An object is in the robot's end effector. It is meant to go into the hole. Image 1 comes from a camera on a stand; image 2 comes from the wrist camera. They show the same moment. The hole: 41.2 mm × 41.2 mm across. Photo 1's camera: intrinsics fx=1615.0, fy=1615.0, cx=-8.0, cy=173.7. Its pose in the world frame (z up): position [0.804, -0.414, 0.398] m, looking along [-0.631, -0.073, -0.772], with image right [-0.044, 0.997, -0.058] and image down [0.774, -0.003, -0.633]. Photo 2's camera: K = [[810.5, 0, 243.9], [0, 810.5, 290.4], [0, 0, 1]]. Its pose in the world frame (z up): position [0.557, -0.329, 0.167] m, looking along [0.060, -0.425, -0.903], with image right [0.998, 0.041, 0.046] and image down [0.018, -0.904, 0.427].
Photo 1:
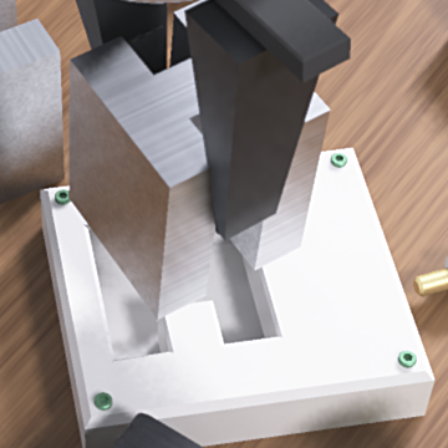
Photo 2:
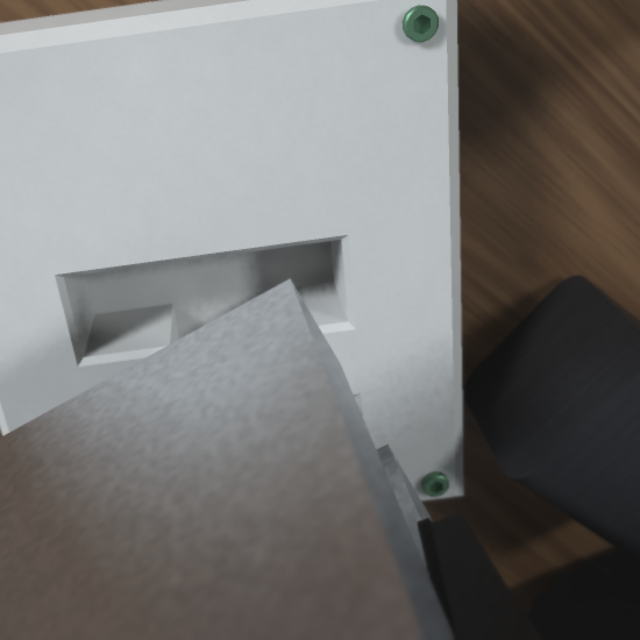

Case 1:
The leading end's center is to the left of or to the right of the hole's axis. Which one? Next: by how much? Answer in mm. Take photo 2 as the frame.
left, 0.1 mm

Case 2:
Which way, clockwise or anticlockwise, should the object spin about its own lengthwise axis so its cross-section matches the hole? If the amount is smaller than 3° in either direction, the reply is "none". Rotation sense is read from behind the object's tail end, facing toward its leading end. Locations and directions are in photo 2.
clockwise

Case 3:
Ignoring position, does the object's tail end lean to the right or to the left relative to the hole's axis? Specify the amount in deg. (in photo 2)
right, 3°

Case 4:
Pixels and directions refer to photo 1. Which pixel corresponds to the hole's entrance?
(180, 279)

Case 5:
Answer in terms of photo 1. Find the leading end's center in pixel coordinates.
(183, 222)

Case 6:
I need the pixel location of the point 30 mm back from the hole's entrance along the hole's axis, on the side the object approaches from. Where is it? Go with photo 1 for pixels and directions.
(184, 207)

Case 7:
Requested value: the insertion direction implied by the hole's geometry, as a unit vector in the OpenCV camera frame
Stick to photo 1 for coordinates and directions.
[0.06, 0.63, 0.77]

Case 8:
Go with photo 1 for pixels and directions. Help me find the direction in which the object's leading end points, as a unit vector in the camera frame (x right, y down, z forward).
[0.03, 0.60, 0.80]

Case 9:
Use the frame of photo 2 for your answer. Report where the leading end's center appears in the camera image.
(225, 477)

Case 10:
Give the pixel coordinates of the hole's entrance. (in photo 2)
(221, 380)

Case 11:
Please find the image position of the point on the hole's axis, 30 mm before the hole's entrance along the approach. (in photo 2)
(227, 508)

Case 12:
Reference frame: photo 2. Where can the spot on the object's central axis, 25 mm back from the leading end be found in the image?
(242, 628)

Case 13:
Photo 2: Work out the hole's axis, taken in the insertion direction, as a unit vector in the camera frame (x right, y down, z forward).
[-0.05, -0.43, 0.90]

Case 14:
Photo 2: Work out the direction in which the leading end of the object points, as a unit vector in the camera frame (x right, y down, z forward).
[-0.09, -0.40, 0.91]

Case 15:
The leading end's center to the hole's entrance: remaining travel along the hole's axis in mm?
24.0 mm

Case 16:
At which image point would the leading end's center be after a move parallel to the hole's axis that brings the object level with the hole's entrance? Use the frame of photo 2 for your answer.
(221, 380)

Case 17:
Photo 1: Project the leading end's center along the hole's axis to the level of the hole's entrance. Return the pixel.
(180, 279)
